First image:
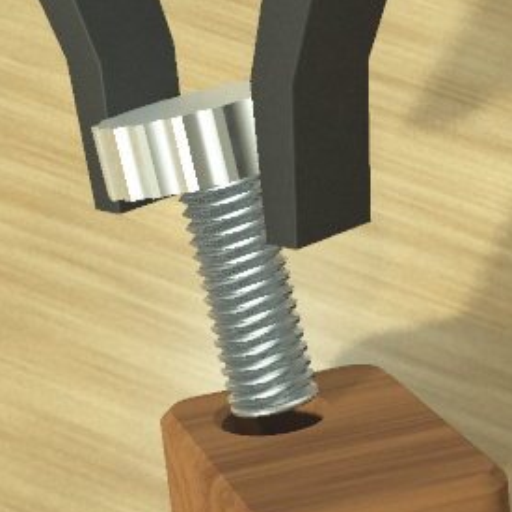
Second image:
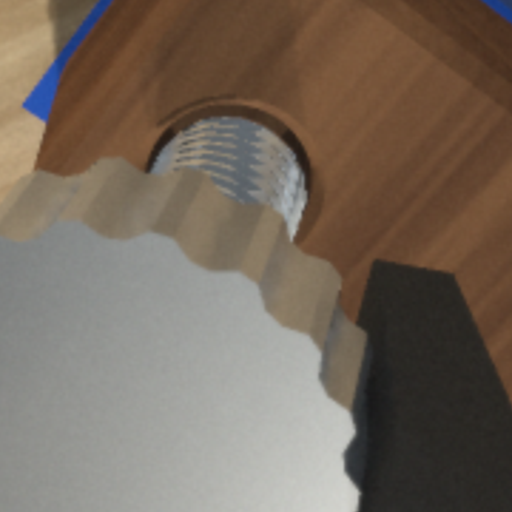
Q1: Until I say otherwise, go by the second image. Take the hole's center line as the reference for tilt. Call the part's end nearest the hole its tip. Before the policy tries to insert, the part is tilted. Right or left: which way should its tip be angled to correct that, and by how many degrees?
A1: Left, 10 degrees
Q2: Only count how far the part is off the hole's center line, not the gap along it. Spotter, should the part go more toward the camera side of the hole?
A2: No
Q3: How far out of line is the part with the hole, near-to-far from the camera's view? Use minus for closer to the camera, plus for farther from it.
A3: -1 mm
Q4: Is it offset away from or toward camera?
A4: Toward
